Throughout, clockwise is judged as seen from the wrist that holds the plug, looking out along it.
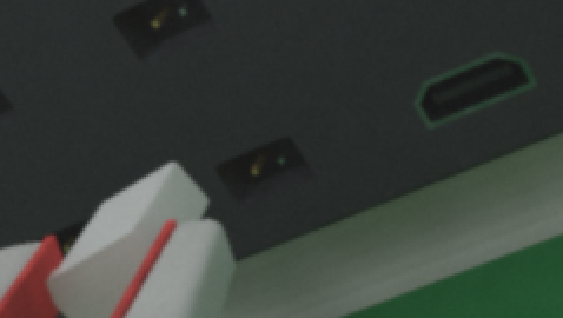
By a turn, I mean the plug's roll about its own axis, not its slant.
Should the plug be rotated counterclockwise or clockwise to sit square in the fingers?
clockwise
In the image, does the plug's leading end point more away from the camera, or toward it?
away
